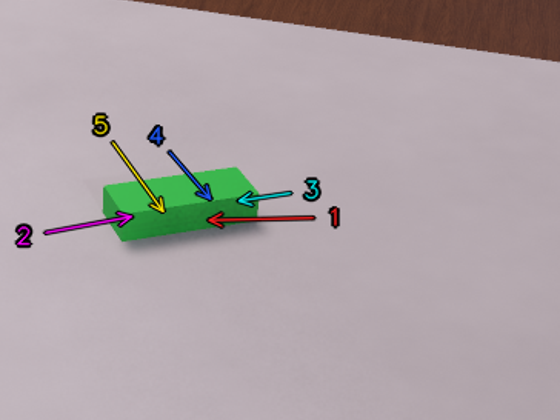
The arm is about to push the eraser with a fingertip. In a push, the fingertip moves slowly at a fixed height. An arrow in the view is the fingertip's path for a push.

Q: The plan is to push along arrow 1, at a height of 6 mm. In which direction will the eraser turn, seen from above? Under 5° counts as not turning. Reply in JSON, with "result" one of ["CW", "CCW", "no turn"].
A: {"result": "no turn"}
